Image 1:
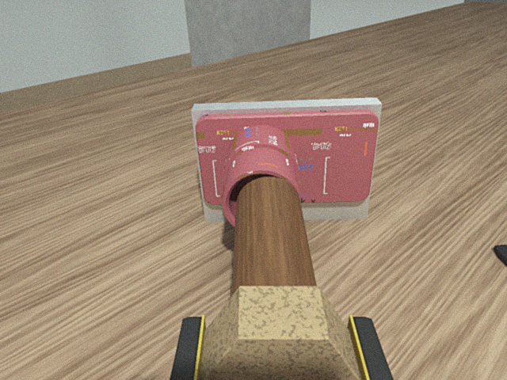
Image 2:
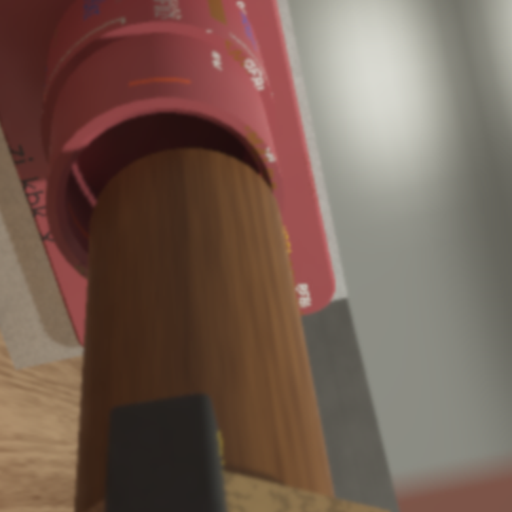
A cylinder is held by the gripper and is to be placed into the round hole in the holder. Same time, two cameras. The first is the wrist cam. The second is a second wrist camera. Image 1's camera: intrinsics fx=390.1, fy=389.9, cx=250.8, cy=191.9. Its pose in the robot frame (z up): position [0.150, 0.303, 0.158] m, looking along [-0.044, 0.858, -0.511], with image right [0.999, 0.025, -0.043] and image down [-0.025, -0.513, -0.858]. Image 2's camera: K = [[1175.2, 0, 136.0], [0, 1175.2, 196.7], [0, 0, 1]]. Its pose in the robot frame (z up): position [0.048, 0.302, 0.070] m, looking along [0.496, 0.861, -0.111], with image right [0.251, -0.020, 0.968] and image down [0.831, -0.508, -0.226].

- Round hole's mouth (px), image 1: x=261, y=204
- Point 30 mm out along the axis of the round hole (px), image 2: x=173, y=314
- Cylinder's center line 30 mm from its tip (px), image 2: x=193, y=350
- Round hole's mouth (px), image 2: x=164, y=205
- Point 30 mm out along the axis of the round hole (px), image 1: x=261, y=242
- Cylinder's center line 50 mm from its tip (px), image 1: x=273, y=277
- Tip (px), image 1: x=268, y=204
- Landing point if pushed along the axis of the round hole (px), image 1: x=268, y=200

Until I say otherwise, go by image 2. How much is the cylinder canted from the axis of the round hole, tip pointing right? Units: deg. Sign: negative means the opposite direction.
1

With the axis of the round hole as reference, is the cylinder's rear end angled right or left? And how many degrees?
Left, 1°

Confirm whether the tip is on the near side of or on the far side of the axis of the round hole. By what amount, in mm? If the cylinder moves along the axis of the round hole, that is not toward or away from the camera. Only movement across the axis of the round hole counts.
Far side, 3.1 mm

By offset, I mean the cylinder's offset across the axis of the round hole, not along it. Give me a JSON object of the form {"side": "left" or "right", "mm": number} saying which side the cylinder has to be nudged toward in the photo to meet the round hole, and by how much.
{"side": "left", "mm": 3.0}
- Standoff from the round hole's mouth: 3.4 mm

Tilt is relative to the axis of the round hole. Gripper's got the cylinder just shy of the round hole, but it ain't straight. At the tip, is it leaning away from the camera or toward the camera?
Toward

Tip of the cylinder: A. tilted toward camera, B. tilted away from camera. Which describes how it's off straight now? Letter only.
A
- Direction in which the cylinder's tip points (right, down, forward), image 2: [0.00, -0.53, 0.85]
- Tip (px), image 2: x=185, y=231
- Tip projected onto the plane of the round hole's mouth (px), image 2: x=184, y=220
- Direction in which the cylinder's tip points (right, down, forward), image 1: [0.00, -0.53, 0.85]

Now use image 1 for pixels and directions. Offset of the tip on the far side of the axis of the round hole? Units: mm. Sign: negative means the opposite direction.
-2.6
